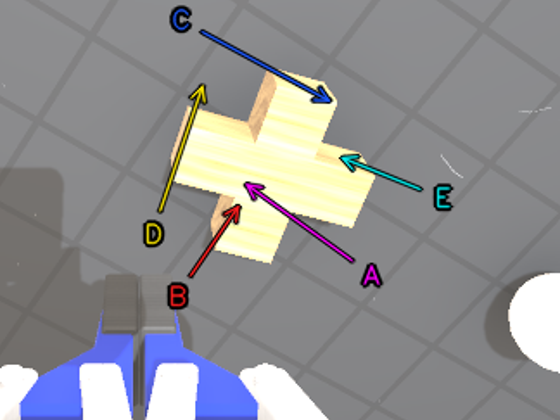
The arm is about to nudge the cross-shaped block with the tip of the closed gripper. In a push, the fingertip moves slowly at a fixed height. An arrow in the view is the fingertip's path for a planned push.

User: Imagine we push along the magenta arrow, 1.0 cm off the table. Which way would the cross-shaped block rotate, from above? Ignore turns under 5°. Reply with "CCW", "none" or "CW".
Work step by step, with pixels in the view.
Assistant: The push goes from [352, 260] to [247, 184].
In the view, it goes mostly left.
The center of mass is at [269, 166].
The push's line passes below the center of mass.
Pushing left, below the center of mass, turns it clockwise.
Answer: CW
